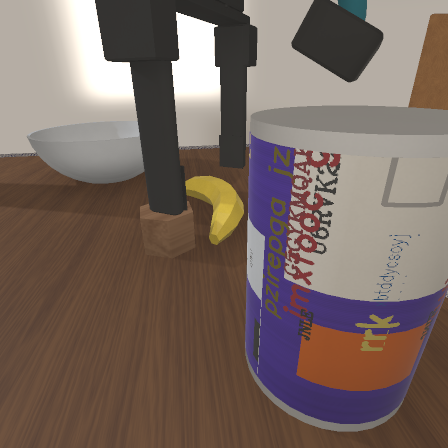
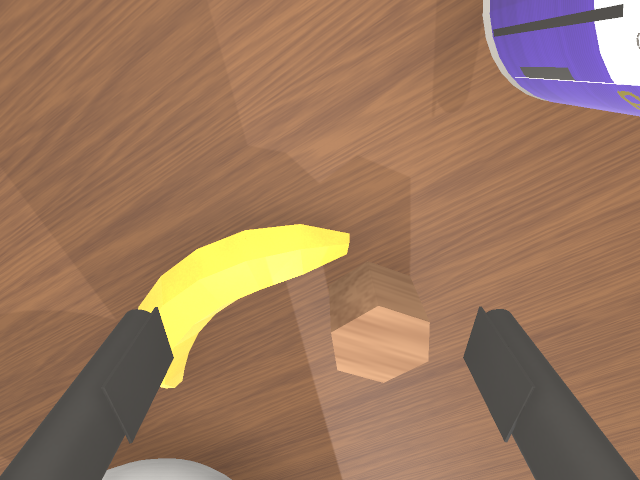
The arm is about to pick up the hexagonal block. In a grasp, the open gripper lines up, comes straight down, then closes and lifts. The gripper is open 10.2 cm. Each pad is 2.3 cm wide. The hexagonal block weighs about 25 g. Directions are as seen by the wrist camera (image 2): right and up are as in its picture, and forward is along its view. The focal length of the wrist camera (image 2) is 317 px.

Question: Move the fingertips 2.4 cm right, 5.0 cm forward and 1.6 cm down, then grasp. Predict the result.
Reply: It's held firmly, and lifts cleanly.

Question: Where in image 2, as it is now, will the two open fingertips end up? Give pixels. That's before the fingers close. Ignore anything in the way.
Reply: (264, 335) and (471, 335)

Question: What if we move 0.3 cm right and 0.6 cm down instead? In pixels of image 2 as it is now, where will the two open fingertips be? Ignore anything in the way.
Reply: (174, 351) and (478, 350)

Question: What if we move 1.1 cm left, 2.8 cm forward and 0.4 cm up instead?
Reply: (173, 303) and (413, 303)

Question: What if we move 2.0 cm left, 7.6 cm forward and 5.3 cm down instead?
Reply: (195, 386) and (372, 386)

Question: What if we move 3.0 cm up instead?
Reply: (166, 244) and (470, 244)

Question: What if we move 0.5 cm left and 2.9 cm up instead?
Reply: (152, 247) and (456, 247)

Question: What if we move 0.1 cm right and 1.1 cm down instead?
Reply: (168, 366) and (472, 365)
